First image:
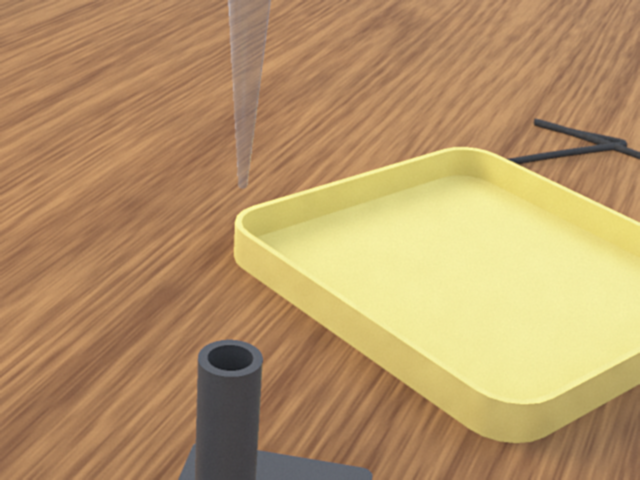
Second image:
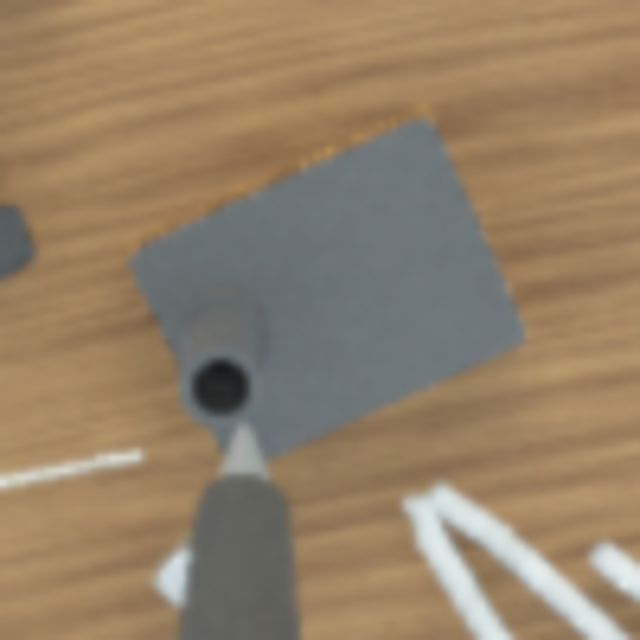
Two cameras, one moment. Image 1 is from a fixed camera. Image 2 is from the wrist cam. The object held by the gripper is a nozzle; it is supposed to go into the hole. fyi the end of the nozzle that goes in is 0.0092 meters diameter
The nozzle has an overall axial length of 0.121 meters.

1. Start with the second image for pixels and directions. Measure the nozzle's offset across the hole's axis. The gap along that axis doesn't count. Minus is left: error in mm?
4 mm
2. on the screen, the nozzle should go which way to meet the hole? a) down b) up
a
